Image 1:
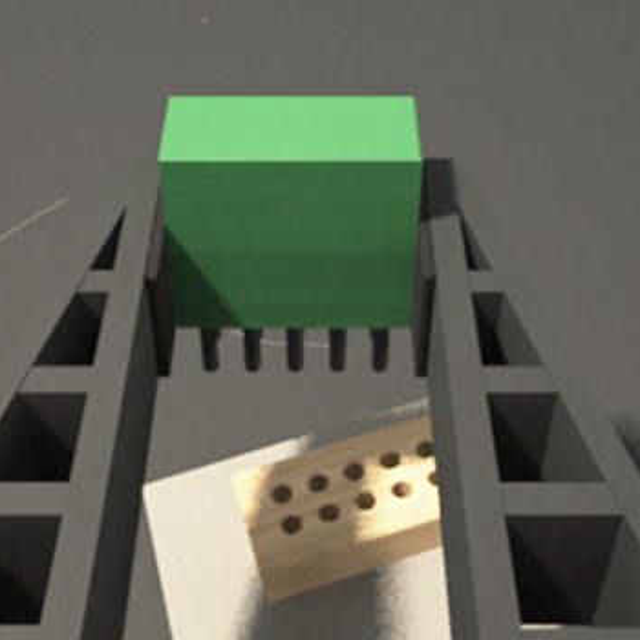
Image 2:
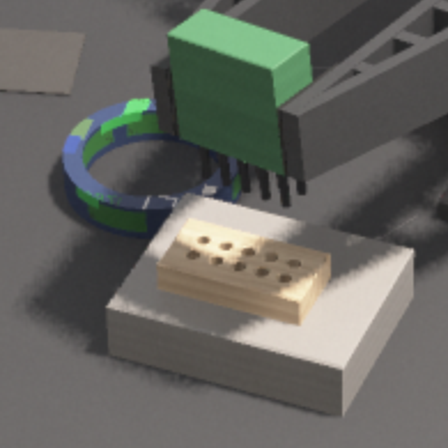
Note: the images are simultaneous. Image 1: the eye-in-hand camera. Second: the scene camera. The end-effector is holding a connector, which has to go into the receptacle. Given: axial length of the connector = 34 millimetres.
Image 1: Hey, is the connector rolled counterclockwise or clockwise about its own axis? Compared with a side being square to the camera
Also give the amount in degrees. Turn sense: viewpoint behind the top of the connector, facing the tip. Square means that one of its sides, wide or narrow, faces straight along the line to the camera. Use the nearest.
Clockwise, 2 deg
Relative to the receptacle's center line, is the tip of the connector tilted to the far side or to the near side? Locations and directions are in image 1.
Far side
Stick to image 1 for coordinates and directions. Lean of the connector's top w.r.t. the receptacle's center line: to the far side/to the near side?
Near side
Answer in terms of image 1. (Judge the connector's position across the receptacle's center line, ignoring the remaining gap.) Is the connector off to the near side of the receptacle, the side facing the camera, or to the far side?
far
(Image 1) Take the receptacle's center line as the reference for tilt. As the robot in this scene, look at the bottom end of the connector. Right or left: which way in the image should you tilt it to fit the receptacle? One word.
right
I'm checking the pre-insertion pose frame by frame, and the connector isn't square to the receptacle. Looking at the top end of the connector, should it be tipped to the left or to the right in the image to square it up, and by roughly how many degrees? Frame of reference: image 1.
To the left, about 7°
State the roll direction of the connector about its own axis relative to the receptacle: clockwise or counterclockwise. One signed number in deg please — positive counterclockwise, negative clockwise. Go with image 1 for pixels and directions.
-16
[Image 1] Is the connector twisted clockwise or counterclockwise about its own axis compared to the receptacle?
Clockwise
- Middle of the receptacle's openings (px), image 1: x=359, y=485
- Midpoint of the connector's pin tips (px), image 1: x=295, y=350
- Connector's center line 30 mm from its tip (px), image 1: x=292, y=156
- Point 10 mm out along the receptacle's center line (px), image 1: x=352, y=436
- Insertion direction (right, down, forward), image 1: [0.12, 0.77, 0.62]
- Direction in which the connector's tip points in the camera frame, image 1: [0.00, 0.77, 0.64]
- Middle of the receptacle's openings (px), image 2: x=243, y=258
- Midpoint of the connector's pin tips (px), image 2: x=254, y=184
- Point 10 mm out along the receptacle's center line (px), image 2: x=242, y=220
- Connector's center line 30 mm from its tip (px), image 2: x=239, y=55
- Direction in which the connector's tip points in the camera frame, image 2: [0.09, 0.79, 0.61]
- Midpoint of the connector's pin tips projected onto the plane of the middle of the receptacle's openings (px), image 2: x=256, y=275
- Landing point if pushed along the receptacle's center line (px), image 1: x=318, y=471
